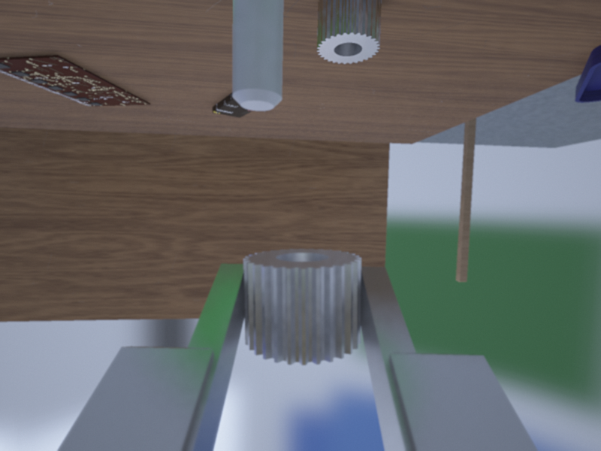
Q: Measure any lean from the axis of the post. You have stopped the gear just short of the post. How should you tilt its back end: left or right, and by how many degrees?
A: Left, 1.5°
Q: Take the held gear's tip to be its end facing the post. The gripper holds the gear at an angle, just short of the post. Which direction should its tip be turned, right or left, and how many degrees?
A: Right, 1.5 degrees
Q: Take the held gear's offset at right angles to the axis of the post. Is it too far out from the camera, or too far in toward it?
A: Too far in toward the camera, 1.4 mm.
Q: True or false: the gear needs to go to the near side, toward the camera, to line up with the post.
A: False
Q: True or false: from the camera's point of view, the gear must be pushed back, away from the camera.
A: True
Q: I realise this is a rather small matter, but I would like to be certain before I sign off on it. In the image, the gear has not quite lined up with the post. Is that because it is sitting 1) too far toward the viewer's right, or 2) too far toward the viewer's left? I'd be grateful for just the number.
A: 1
